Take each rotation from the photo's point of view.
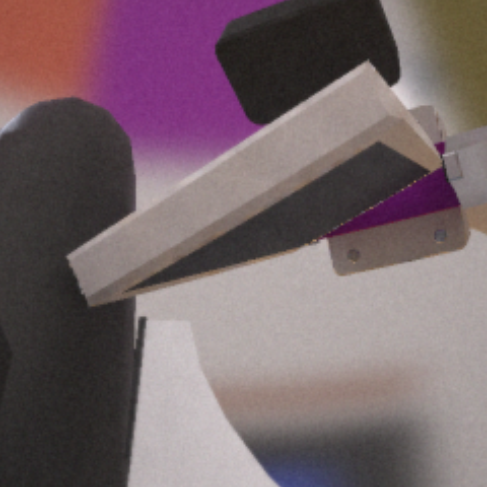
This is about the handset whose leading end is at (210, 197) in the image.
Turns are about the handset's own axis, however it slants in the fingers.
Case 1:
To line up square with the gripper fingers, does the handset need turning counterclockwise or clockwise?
Clockwise
